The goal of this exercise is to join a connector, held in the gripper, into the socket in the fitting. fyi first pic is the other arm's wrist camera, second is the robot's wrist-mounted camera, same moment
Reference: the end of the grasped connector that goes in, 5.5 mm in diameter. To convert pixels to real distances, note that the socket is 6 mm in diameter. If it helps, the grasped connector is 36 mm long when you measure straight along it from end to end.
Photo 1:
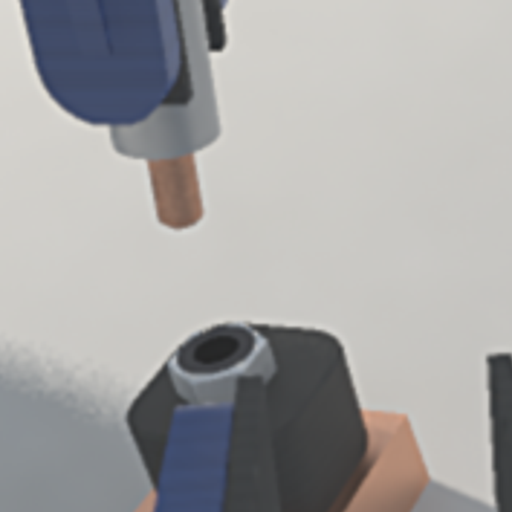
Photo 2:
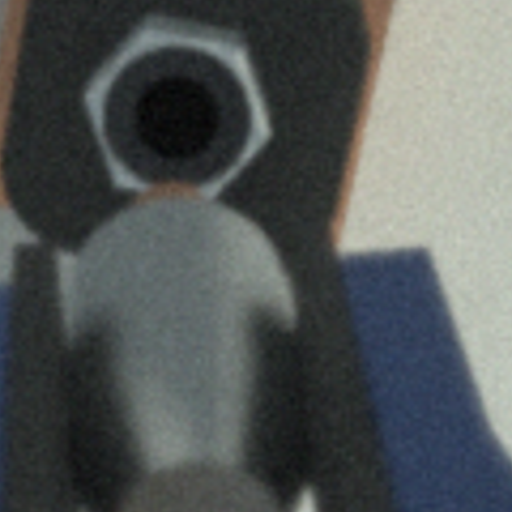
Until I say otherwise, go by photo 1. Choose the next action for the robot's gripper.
Swing the connector's rear end 8° to the left, pivoting on its tip. Move the connector 1.2 mm to the left and 0.5 mm further from the camera. Then slide it straight in.
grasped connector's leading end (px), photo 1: [181, 221]
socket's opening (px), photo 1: [216, 349]
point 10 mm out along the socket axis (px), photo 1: [193, 283]
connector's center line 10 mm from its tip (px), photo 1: [168, 143]
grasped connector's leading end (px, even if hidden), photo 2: [170, 217]
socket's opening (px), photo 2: [177, 118]
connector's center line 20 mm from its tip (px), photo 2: [183, 370]
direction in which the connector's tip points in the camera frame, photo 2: [-0.08, -0.44, 0.89]
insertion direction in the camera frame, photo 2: [-0.01, -0.33, 0.94]
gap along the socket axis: 18.7 mm
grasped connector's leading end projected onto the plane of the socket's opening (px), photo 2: [178, 136]
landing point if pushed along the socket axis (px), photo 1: [226, 348]
